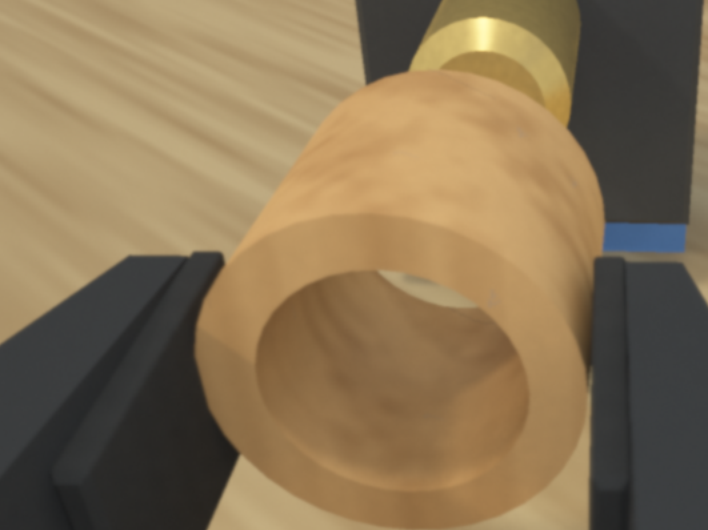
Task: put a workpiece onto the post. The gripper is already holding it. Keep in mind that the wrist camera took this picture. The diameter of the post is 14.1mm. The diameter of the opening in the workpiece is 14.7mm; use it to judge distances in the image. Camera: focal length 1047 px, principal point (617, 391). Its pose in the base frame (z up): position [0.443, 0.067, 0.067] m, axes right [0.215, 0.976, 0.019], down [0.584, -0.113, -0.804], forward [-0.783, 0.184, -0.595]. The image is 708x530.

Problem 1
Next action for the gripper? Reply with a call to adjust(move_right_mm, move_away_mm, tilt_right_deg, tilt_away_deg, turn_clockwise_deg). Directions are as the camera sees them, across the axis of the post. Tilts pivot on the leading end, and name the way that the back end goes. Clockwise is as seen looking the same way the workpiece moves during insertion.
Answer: adjust(0.0, 0.0, 1, 0, 0)
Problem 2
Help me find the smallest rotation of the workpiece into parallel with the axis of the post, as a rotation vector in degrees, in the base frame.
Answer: [0, 0, 1]
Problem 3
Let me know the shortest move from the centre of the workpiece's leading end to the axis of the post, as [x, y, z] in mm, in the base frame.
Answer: [0.0, 0.0, 0.0]
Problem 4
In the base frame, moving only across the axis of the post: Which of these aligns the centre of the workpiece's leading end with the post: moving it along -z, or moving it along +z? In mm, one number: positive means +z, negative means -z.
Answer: 0.0
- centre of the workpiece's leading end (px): (453, 217)
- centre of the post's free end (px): (485, 110)
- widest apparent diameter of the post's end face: 122 px
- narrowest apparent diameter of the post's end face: 111 px
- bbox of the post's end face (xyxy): [426, 50, 545, 165]
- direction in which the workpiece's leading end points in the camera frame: [0.04, -0.59, 0.80]
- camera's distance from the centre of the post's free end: 9.2 cm
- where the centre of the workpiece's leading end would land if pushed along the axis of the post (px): (485, 110)
